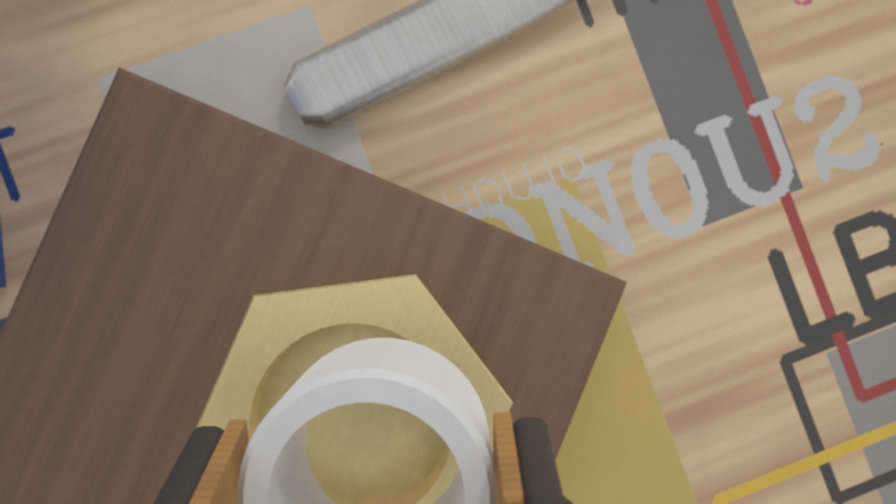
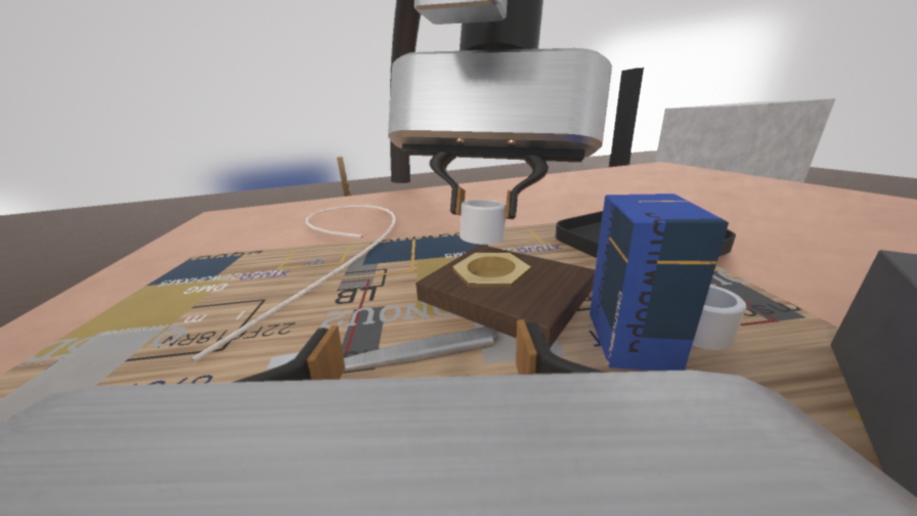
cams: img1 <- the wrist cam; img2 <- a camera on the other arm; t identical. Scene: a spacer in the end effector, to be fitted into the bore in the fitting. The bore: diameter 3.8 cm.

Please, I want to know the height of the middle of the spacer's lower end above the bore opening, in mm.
25 mm
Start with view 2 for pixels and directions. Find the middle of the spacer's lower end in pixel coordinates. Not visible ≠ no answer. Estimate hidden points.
(481, 237)
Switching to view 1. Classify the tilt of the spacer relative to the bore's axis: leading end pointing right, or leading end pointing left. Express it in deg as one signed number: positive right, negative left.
4.1
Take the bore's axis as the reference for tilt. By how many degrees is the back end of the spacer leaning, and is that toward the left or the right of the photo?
4.1°, toward the left.
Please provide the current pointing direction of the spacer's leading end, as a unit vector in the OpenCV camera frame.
[0.01, -0.05, 1.00]
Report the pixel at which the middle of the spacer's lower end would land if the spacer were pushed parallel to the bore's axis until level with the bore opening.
(386, 415)
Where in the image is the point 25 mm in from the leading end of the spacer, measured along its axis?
(366, 498)
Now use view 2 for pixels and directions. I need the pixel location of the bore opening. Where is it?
(491, 266)
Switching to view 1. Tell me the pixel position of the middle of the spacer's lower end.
(384, 442)
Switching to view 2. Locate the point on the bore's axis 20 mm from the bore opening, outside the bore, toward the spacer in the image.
(490, 242)
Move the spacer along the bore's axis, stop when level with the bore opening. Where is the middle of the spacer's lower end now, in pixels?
(482, 266)
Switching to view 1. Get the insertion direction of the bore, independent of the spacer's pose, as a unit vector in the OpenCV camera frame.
[-0.06, 0.03, 1.00]
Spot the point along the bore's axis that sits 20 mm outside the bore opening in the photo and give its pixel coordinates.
(345, 447)
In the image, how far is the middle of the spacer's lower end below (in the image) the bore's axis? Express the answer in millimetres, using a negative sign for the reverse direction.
-2
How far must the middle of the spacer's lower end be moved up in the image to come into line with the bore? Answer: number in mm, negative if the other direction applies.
-2
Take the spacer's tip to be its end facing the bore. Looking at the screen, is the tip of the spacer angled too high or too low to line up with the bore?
Too high
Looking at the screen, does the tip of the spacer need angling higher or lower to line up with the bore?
Lower
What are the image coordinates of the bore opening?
(352, 425)
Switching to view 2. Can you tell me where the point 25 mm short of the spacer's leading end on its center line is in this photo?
(483, 204)
